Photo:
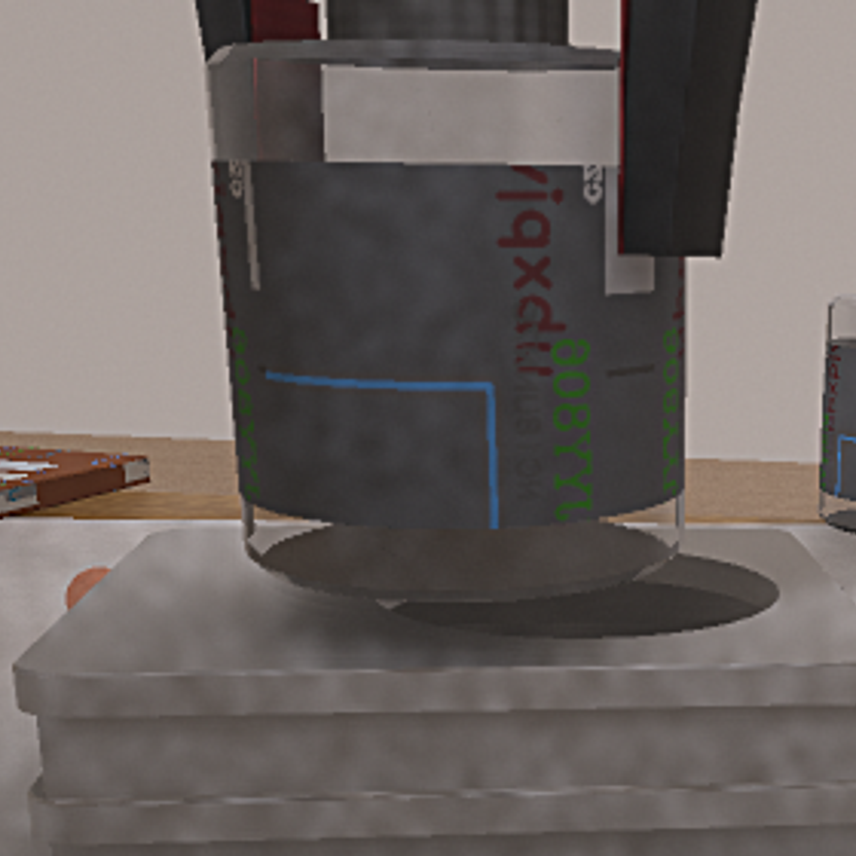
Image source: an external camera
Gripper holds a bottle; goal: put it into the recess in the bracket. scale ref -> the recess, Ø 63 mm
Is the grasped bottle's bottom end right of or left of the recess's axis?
Left
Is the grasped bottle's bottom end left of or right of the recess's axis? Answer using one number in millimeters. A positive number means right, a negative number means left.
-16
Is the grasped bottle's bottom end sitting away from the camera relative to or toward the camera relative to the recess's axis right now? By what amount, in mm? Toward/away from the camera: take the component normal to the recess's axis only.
18 mm toward
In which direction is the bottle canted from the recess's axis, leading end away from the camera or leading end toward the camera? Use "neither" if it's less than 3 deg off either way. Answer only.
neither
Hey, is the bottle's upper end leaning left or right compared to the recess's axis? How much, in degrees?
1 deg left
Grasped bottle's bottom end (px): (469, 551)
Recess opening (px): (578, 587)
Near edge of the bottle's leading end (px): (462, 602)
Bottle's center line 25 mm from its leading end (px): (462, 373)
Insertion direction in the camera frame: [-0.02, 0.95, 0.31]
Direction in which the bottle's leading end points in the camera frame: [-0.01, 0.94, 0.33]
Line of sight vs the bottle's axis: 77 deg
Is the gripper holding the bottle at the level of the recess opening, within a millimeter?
No
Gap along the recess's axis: 9 mm
